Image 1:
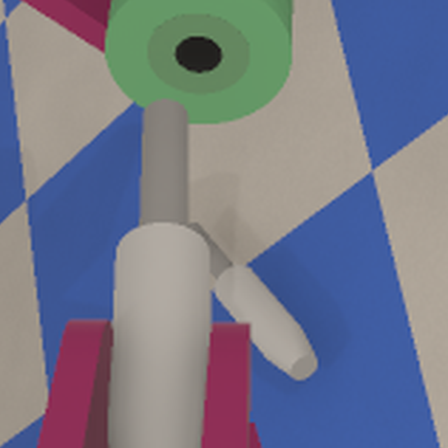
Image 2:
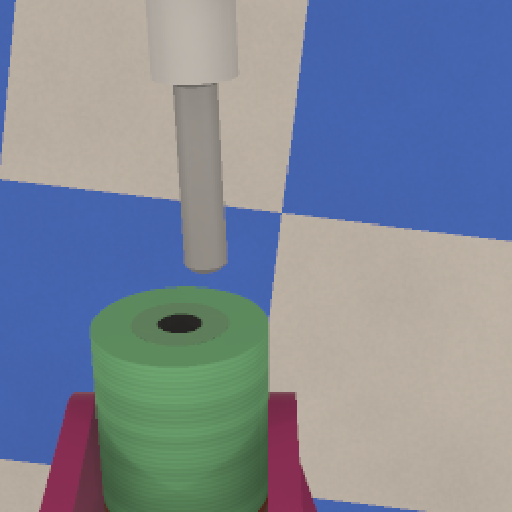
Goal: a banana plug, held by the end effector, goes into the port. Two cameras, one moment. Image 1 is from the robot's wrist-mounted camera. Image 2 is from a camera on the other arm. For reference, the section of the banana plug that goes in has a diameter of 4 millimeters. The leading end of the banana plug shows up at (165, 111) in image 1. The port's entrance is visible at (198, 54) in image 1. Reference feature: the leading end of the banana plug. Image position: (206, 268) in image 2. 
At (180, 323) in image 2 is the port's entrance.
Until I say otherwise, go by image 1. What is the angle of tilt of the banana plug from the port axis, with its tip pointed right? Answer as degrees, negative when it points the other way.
-3
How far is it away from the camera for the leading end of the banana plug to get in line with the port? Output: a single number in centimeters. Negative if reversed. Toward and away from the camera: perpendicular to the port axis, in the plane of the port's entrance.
-0.18
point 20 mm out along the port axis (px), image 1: (185, 204)
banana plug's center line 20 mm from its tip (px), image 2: (193, 53)
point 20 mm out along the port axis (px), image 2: (172, 124)
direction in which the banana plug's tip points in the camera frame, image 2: [0.03, 0.93, 0.38]
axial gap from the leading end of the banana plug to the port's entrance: 0.65 cm
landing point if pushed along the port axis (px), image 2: (207, 329)
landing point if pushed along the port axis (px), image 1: (170, 66)
